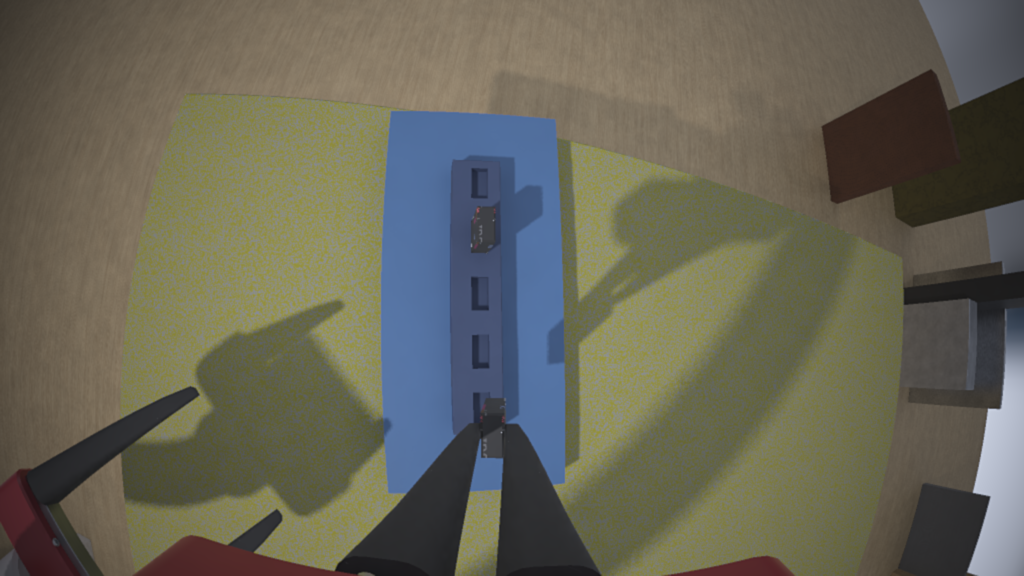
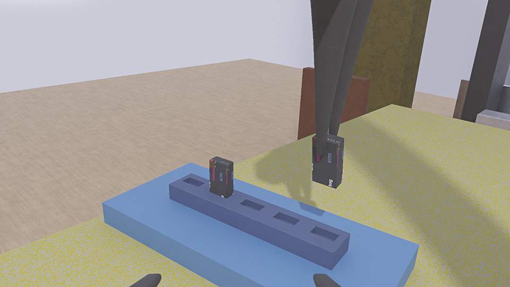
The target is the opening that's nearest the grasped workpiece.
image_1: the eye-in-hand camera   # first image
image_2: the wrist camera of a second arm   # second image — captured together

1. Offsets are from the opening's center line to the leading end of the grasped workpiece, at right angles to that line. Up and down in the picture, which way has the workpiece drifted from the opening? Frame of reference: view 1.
Up
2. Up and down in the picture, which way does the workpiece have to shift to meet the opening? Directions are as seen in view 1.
Down
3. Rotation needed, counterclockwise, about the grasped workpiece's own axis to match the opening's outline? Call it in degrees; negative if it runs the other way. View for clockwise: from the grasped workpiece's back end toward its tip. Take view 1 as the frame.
+1
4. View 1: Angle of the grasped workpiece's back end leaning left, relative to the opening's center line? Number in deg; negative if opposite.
+11
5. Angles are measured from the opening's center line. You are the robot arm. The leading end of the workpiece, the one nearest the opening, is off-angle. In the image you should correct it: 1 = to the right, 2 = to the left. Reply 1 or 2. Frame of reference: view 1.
2
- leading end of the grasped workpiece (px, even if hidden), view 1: (495, 416)
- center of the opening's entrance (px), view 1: (481, 409)
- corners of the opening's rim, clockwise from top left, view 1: (472, 392), (490, 392), (490, 424), (473, 425)
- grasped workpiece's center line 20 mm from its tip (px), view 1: (494, 425)
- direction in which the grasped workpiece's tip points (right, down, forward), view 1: [0.00, 0.09, 1.00]
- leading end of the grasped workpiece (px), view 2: (326, 182)
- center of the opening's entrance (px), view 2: (324, 233)
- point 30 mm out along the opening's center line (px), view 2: (328, 201)
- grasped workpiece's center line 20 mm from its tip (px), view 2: (327, 161)
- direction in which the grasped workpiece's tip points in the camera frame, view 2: [0.07, 0.86, 0.51]
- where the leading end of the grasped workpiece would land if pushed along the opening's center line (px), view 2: (321, 230)
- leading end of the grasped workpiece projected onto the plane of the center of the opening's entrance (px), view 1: (485, 402)
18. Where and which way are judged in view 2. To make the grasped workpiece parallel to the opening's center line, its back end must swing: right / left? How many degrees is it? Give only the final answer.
right, 4°
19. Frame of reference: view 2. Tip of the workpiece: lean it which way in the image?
Left
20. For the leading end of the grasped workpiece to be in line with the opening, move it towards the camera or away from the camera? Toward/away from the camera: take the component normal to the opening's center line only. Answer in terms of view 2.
towards
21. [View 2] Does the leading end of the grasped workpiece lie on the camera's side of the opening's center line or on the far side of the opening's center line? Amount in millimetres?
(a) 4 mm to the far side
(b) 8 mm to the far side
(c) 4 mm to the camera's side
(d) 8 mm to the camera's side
a
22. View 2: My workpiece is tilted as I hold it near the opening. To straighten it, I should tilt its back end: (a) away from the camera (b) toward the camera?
a
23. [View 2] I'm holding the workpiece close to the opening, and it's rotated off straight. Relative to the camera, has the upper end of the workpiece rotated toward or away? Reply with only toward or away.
toward
